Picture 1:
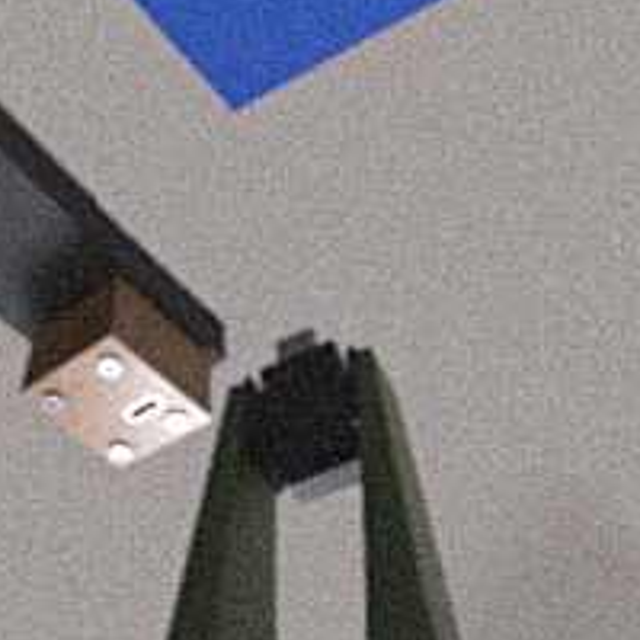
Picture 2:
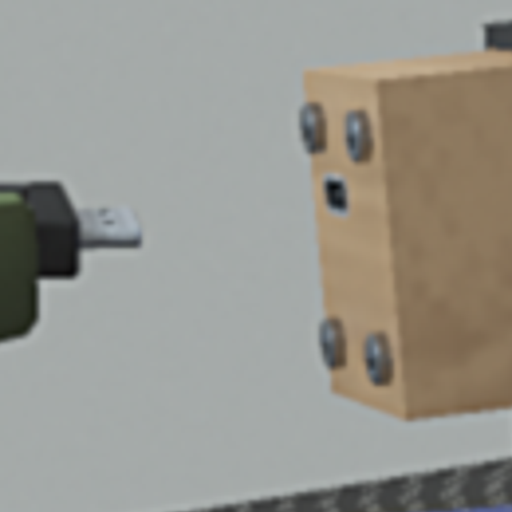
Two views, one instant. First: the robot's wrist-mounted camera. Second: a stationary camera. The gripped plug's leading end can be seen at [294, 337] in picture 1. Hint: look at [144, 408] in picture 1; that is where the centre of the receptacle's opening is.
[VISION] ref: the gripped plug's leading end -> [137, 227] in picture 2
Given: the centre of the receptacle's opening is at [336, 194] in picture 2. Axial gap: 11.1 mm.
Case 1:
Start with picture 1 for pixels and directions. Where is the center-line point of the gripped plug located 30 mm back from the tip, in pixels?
[325, 460]
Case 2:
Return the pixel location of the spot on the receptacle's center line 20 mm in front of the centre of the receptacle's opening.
[139, 479]
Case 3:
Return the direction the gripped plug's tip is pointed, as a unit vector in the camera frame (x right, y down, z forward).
[-0.17, -0.53, 0.83]
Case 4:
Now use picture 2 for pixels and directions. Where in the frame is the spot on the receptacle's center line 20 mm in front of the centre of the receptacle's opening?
[136, 217]
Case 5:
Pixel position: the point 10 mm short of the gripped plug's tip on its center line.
[42, 230]
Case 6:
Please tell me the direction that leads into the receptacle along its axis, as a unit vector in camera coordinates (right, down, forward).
[0.96, -0.11, 0.24]
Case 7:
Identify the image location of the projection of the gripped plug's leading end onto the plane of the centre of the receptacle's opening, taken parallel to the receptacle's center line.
[239, 215]
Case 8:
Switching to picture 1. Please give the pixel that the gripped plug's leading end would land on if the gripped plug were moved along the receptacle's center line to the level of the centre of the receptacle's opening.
[290, 300]
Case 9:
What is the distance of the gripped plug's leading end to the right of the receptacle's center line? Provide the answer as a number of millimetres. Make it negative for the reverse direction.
30.6
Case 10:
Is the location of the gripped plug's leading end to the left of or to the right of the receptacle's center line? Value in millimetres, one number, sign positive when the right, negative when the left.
30.6
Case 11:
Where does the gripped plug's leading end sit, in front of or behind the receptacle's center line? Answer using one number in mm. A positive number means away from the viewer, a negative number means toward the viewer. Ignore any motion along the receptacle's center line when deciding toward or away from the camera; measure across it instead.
-31.4
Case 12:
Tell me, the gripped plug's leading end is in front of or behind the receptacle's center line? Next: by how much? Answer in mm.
In front, 31.4 mm
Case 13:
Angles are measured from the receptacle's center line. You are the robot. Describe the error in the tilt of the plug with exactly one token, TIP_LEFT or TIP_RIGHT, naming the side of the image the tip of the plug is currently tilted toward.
TIP_LEFT
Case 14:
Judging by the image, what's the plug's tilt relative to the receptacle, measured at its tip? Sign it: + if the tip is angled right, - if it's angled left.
-5.4°
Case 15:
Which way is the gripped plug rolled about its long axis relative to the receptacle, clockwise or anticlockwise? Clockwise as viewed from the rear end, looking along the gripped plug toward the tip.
Clockwise
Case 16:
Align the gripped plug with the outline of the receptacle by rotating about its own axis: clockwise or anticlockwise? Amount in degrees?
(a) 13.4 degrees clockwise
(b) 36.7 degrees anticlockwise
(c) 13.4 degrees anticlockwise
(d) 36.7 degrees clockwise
c
